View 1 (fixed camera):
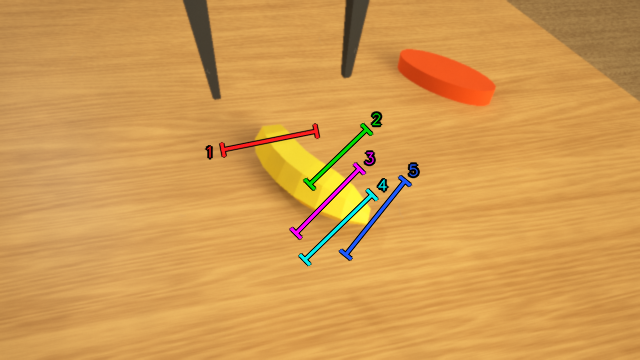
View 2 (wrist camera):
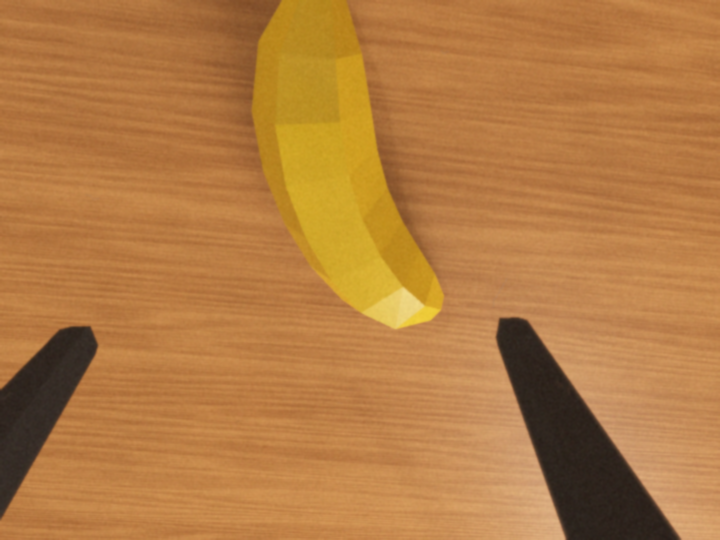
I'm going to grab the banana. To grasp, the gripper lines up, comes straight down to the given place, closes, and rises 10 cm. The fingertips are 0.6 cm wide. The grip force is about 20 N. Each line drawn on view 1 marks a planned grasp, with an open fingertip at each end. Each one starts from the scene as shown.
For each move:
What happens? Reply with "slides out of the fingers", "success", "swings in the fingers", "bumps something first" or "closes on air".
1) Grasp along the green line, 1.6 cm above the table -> bumps something first
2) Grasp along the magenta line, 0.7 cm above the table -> success
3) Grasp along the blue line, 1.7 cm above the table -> closes on air
